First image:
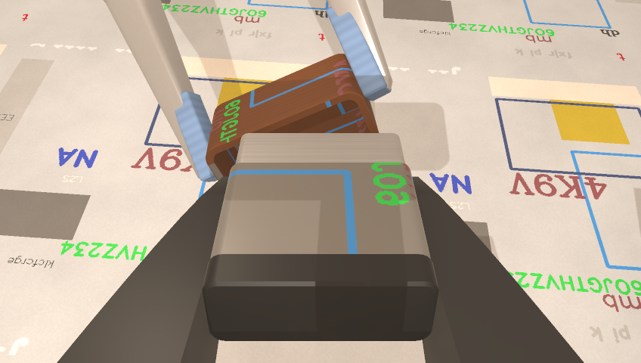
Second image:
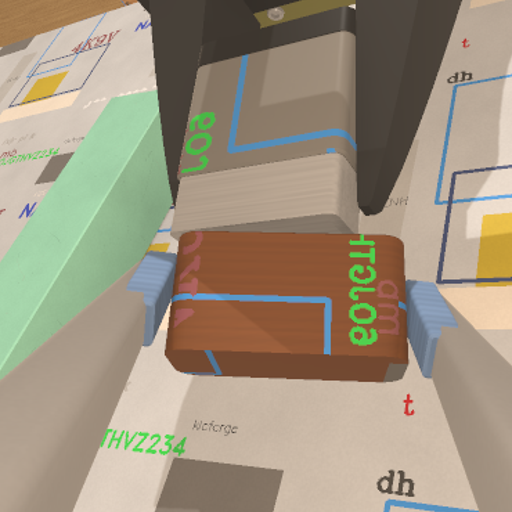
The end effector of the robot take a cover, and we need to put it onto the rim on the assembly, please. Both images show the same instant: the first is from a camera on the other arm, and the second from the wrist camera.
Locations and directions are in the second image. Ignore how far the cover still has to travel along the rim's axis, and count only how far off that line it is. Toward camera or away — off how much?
3.2 mm toward the camera.

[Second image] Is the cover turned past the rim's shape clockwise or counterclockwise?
clockwise

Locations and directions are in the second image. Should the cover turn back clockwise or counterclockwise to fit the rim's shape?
counterclockwise

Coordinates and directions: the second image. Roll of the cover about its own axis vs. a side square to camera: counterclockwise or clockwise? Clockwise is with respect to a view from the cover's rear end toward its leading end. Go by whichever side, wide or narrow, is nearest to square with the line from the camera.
counterclockwise

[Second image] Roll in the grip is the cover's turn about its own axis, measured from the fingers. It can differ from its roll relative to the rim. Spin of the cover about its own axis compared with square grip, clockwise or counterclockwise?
counterclockwise

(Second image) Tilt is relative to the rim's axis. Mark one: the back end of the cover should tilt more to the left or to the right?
left

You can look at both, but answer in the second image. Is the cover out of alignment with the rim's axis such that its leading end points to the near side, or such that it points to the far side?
far side
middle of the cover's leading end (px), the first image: (292, 149)
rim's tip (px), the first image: (320, 156)
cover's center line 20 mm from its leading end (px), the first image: (290, 111)
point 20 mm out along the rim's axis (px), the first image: (320, 116)
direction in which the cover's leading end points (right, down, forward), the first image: [0.06, 0.58, -0.81]
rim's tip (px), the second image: (261, 236)
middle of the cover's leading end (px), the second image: (291, 251)
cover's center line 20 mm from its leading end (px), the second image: (286, 350)
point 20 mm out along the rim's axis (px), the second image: (249, 331)
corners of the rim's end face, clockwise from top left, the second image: (166, 232), (335, 212), (360, 241), (200, 256)
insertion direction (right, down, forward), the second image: [0.11, -0.89, 0.44]
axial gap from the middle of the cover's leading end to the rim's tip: 3.8 mm
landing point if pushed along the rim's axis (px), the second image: (292, 234)
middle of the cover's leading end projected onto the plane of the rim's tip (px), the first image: (291, 157)
